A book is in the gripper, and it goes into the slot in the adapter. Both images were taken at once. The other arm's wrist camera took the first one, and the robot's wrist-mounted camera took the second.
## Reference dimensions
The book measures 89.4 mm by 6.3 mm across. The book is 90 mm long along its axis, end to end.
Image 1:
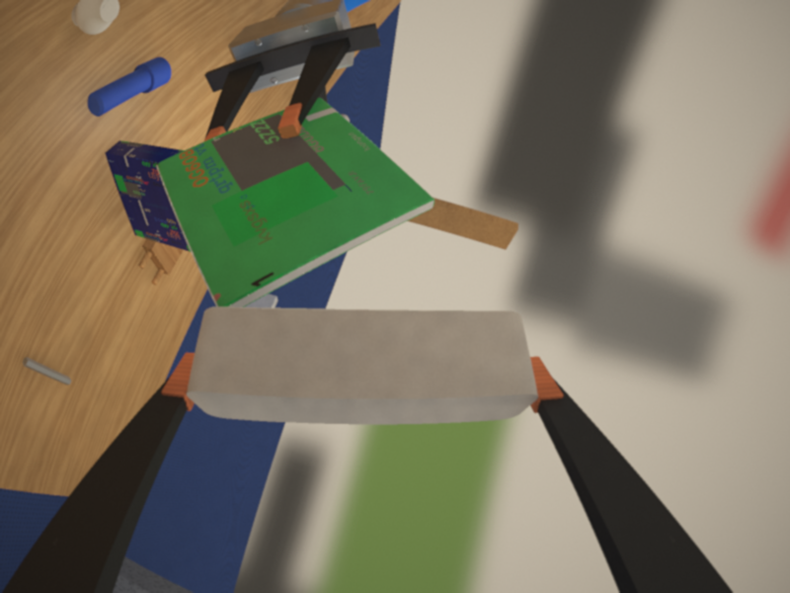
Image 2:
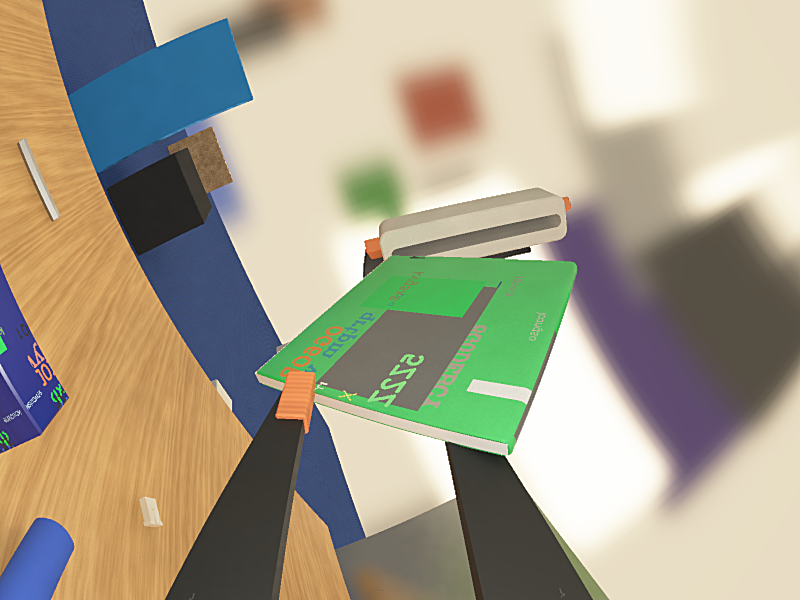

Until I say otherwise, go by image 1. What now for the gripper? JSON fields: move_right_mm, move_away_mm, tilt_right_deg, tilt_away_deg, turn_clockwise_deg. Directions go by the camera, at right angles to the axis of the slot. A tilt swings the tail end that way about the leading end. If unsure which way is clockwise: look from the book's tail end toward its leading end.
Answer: {"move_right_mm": 9.9, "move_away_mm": 1.4, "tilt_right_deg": 35, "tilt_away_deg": 2, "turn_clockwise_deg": -1}

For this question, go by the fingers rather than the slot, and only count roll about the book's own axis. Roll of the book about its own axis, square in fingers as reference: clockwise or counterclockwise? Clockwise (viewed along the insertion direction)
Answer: Counterclockwise
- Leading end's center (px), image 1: (336, 252)
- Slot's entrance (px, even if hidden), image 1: (364, 327)
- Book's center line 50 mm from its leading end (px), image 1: (275, 173)
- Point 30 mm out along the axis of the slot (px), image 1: (365, 252)
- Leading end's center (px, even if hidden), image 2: (474, 263)
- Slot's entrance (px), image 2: (479, 236)
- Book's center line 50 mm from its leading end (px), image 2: (422, 328)
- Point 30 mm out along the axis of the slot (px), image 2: (496, 255)
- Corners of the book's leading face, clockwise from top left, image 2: (391, 256), (573, 262), (573, 274), (393, 265)
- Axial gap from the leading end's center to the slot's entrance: 29 mm
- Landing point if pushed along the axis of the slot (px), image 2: (461, 244)
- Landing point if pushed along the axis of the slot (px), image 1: (332, 324)
